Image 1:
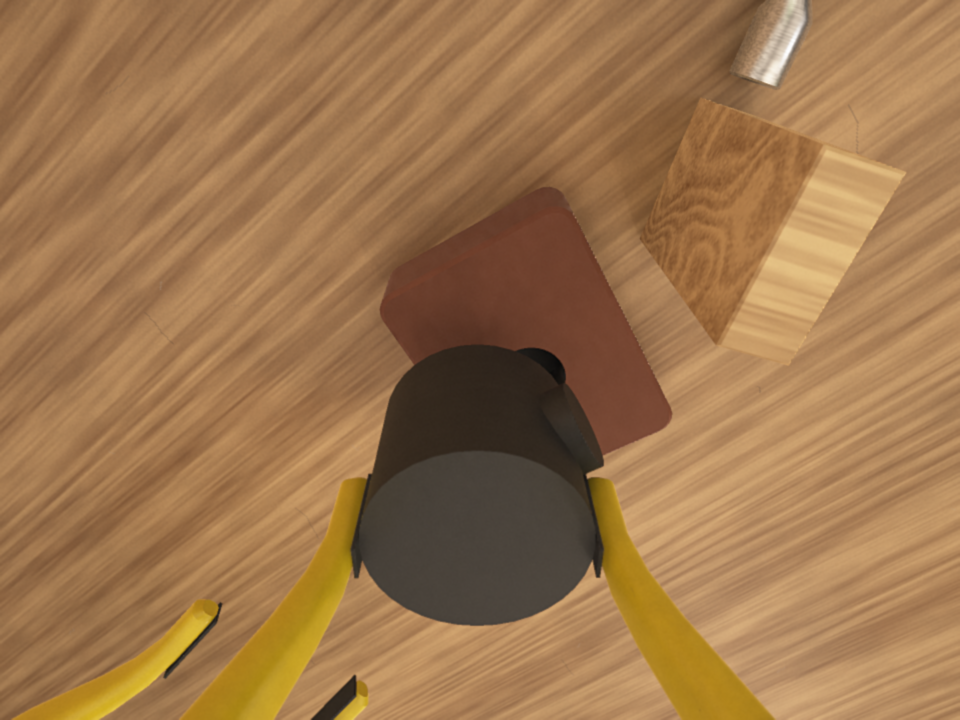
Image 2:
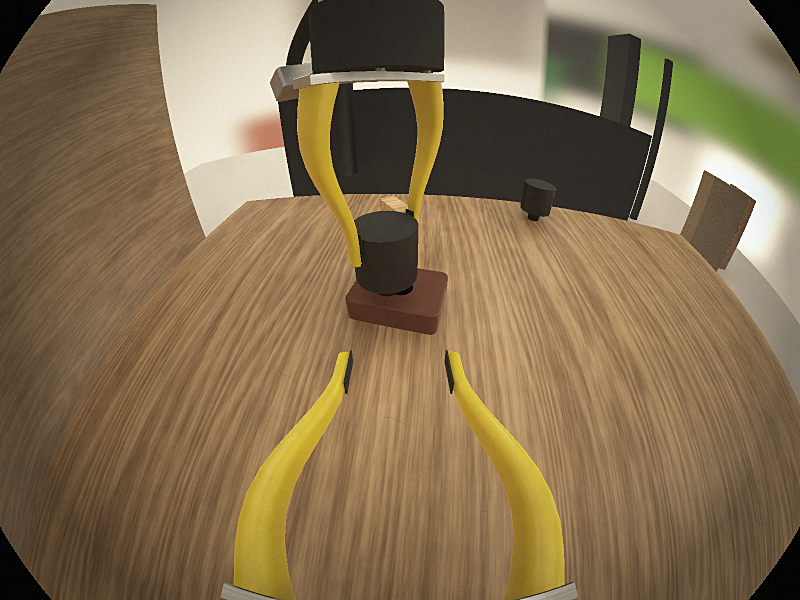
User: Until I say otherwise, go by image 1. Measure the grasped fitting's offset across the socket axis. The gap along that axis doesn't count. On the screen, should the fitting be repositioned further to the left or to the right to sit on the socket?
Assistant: It should be repositioned further to the right.
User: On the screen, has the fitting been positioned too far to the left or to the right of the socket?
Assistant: It has been positioned too far to the left.
